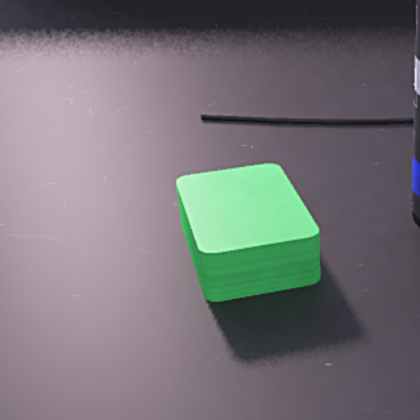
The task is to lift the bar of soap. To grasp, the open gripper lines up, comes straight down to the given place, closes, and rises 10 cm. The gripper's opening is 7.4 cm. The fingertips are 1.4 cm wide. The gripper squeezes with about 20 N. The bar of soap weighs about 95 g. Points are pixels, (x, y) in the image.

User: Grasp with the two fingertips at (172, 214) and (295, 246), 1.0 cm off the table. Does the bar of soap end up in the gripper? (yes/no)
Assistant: no
